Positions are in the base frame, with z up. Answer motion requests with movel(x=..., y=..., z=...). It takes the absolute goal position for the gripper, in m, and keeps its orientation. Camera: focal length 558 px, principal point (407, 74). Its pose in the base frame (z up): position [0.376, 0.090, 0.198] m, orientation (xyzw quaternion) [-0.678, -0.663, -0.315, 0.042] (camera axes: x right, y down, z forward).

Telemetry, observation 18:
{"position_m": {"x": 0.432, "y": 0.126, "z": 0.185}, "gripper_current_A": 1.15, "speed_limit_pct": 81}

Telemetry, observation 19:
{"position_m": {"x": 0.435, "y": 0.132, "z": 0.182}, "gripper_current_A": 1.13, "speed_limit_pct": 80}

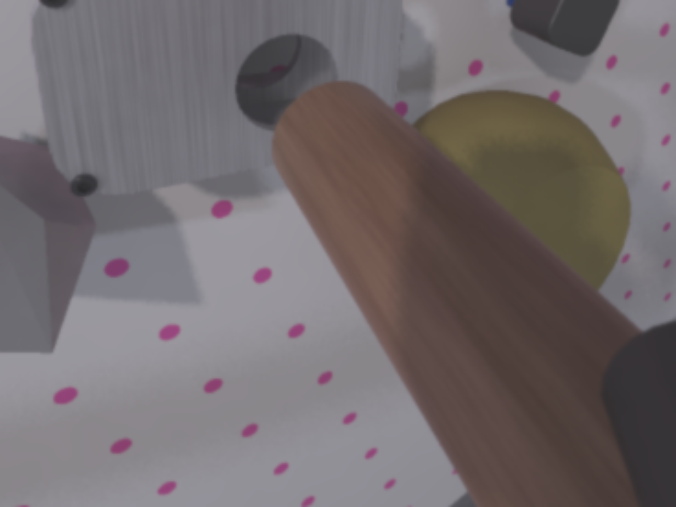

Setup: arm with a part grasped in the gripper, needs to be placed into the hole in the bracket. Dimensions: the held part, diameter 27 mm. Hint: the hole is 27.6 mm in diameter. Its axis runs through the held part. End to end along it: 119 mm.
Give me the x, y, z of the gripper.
{"x": 0.435, "y": 0.132, "z": 0.182}
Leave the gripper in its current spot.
movel(x=0.435, y=0.132, z=0.182)
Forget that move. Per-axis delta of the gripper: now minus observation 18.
{"x": 0.003, "y": 0.006, "z": -0.003}
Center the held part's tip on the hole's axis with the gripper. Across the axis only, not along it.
movel(x=0.435, y=0.132, z=0.182)
